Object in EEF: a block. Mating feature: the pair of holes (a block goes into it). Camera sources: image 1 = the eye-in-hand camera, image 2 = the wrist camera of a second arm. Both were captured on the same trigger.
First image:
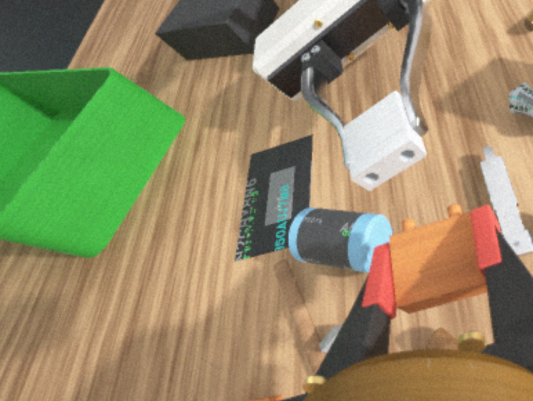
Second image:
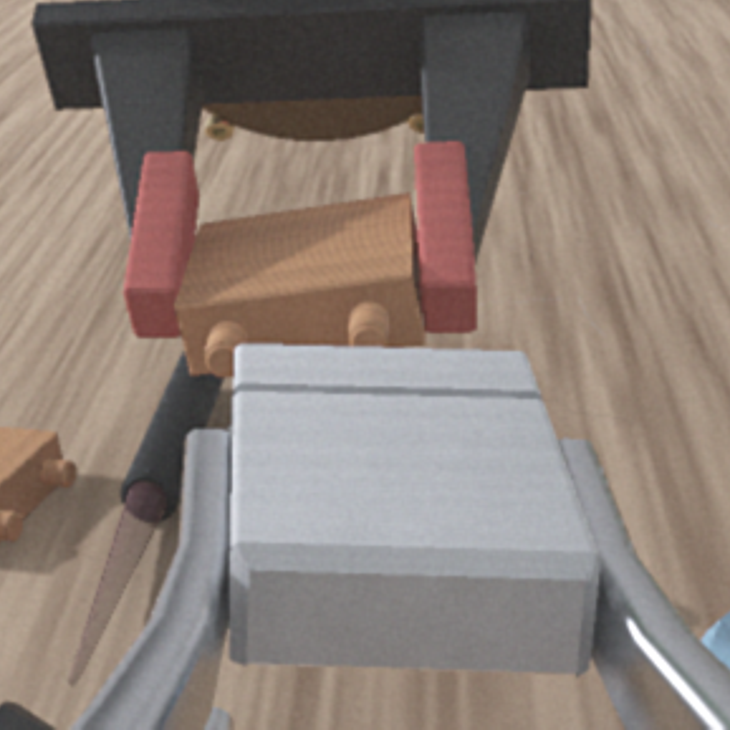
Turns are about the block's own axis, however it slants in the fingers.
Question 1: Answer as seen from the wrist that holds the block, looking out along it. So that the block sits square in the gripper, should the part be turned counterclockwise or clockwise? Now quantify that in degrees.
7° counterclockwise
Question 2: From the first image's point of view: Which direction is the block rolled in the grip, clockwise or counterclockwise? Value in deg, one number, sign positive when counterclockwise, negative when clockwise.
-7
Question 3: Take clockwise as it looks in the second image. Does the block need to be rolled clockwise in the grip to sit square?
yes
